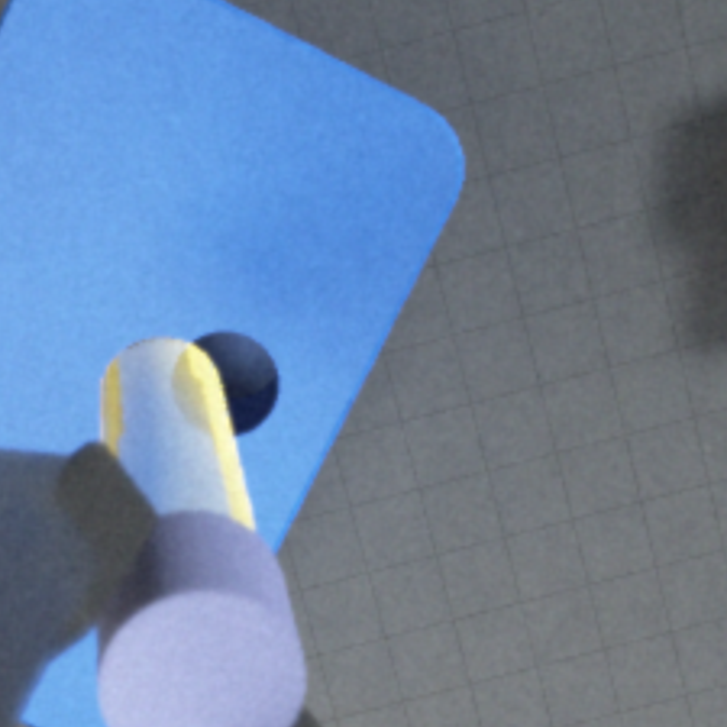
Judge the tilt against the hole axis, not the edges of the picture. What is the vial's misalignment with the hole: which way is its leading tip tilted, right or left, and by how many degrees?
Left, 7 degrees
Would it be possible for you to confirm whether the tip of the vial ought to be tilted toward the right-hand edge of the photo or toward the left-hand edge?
It ought to be tilted toward the right-hand edge.
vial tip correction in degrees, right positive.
7
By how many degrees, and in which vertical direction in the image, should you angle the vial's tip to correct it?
9° down
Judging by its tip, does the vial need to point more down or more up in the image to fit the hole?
down
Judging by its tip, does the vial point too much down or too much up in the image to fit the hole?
up
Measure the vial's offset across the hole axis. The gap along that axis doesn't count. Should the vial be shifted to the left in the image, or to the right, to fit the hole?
It should be shifted to the right.
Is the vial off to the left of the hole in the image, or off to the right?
It's off to the left.
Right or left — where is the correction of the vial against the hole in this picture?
Right
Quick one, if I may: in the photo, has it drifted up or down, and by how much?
Up, 6.7 mm
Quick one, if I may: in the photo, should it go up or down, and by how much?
Down, 6.7 mm
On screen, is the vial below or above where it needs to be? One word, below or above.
above
